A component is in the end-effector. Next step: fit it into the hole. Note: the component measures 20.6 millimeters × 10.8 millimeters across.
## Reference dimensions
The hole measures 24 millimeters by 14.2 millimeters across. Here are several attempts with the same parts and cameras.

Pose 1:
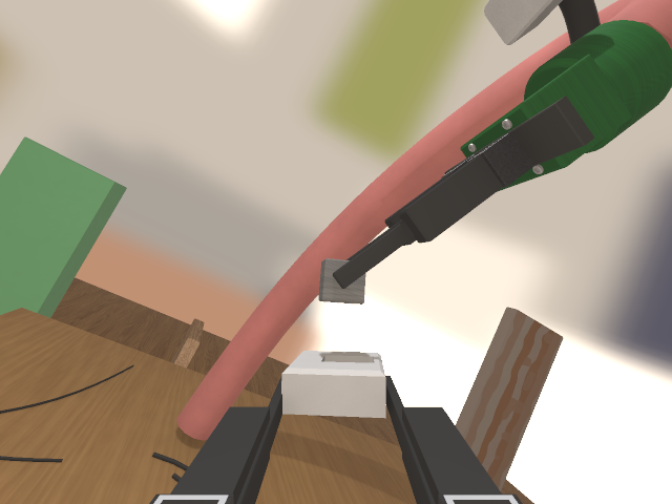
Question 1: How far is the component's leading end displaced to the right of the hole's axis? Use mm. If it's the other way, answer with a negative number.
-3.8
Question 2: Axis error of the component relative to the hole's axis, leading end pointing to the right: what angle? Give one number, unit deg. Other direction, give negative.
-4
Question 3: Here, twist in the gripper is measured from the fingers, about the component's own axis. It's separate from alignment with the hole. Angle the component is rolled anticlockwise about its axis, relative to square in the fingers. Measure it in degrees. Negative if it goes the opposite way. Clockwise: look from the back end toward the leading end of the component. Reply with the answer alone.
7
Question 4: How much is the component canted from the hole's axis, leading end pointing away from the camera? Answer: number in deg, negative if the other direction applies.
-4
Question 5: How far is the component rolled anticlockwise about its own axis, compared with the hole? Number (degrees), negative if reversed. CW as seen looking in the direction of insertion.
18
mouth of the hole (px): x=348, y=358

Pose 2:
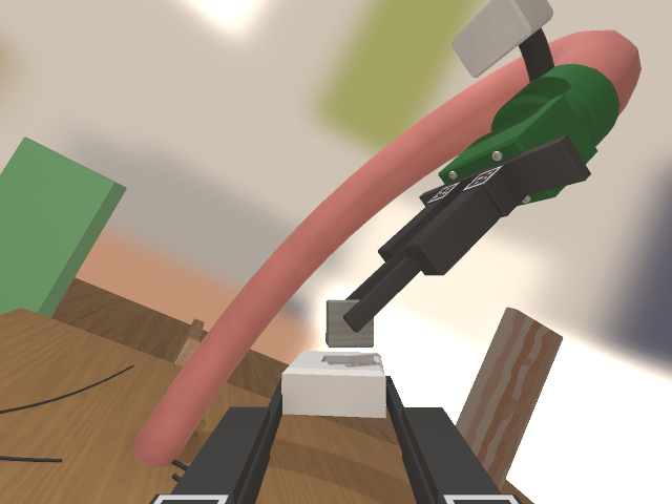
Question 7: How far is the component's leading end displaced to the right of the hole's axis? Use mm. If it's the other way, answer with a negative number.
0.5
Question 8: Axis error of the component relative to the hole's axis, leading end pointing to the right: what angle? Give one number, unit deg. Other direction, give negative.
0
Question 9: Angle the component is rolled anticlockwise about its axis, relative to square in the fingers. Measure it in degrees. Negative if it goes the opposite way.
-11
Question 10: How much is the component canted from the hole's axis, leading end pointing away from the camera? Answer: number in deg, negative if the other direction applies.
0
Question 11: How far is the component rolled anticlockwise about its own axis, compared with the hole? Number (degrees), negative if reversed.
13
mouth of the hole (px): x=348, y=358

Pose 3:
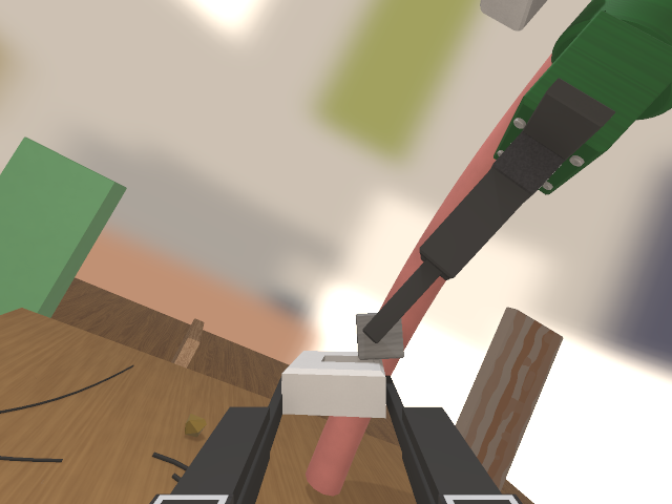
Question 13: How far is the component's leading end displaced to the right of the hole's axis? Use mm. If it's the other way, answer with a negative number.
15.1
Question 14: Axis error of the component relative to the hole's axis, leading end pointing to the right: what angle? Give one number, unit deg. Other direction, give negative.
4
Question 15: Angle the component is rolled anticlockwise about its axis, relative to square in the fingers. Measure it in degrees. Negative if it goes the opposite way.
14
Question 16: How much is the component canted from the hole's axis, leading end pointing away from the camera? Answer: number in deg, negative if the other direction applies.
-2
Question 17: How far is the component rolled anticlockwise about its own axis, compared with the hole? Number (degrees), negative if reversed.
4
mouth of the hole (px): x=348, y=358

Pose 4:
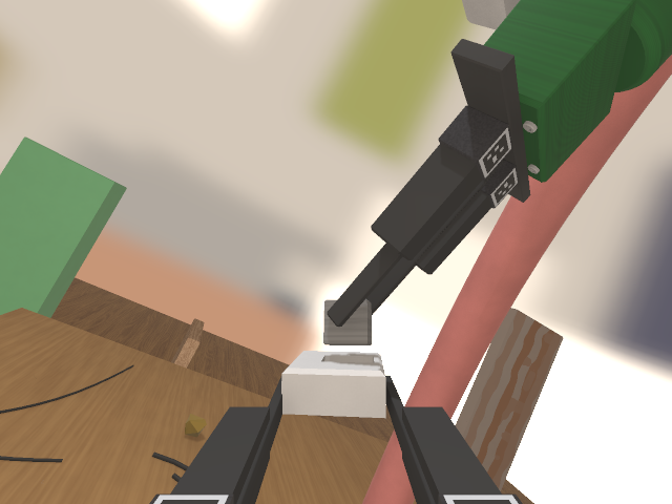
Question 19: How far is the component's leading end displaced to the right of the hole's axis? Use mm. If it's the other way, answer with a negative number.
-0.1
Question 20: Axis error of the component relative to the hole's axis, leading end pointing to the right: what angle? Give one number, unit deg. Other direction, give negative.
0
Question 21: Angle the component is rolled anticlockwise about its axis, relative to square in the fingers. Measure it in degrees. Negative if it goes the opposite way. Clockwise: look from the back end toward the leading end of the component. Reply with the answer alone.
15
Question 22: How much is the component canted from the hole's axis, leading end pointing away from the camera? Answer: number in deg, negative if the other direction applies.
-12
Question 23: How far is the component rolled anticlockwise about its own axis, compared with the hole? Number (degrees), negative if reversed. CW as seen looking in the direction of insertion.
-11
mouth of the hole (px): x=348, y=358

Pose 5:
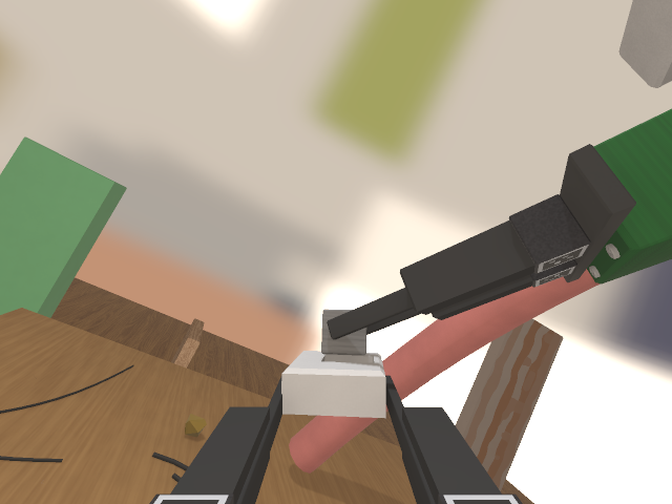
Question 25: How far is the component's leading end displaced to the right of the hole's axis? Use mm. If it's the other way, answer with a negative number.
-1.9
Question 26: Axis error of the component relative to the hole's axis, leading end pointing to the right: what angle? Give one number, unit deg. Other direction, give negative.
-1
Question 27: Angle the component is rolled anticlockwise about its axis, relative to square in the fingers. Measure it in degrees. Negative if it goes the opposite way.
21
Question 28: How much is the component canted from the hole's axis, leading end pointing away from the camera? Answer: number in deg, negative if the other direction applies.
-8
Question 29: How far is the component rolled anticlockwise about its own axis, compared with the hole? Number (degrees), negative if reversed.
-2
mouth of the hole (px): x=348, y=358

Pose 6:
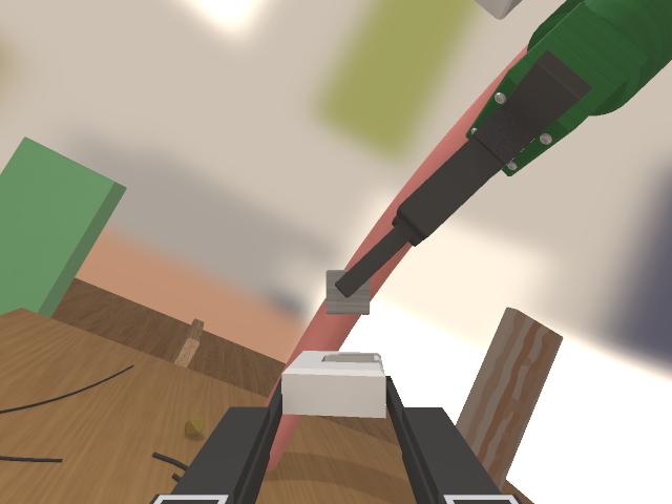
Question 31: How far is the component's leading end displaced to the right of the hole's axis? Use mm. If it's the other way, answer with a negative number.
0.0
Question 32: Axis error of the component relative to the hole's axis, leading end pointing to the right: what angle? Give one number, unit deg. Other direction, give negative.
0
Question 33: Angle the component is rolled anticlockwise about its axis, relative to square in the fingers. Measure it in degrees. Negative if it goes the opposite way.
0
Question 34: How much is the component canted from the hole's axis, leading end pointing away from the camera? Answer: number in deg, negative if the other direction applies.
0
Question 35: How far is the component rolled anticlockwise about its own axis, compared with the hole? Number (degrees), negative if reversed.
0
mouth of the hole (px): x=348, y=358

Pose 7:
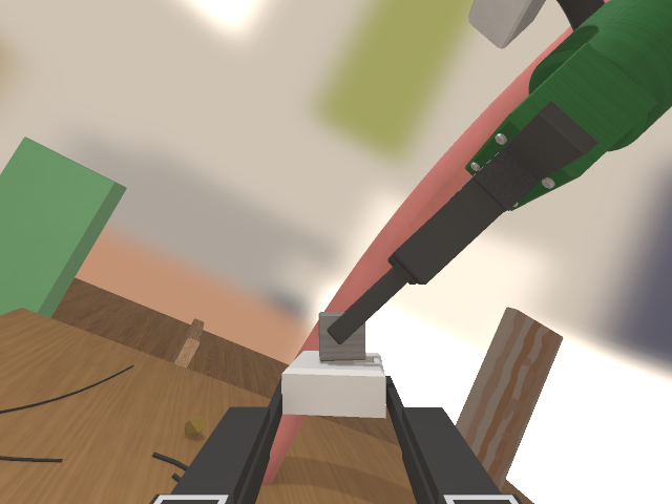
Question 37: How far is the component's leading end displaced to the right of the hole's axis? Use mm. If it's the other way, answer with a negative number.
-3.0
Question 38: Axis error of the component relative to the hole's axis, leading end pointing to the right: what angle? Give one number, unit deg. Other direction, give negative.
1
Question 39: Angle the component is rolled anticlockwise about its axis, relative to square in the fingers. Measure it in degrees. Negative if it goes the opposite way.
10
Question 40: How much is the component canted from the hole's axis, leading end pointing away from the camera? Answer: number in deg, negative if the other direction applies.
2
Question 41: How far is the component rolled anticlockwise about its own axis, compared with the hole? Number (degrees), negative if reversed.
10
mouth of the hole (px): x=348, y=358

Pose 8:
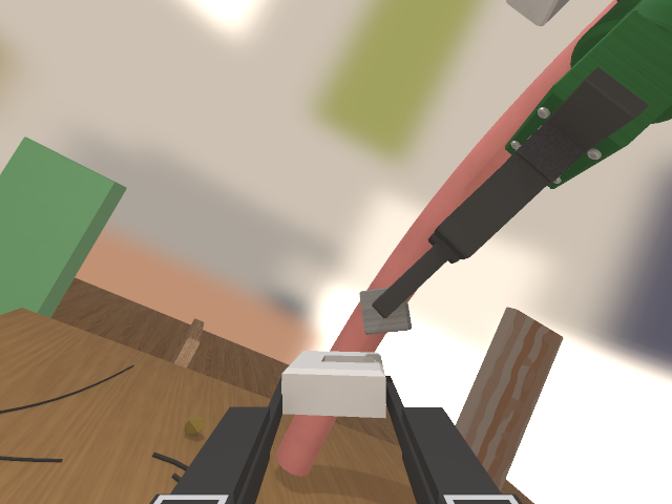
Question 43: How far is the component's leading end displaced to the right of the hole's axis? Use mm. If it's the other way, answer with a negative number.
19.1
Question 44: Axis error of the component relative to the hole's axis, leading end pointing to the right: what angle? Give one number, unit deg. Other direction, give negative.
8
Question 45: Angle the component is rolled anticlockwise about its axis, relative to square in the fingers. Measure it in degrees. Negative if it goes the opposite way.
-10
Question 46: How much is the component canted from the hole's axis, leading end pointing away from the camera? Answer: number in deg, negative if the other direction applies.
-6
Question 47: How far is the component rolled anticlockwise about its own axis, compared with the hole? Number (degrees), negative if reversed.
-15
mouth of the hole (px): x=348, y=358
